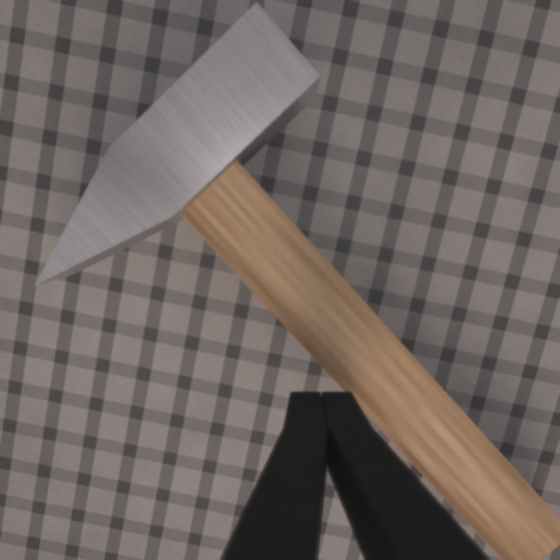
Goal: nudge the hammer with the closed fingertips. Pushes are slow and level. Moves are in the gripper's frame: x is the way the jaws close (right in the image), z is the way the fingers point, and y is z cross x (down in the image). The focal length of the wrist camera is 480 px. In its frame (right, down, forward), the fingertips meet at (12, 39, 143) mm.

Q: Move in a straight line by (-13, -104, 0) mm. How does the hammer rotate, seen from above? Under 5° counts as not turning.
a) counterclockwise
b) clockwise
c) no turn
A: a
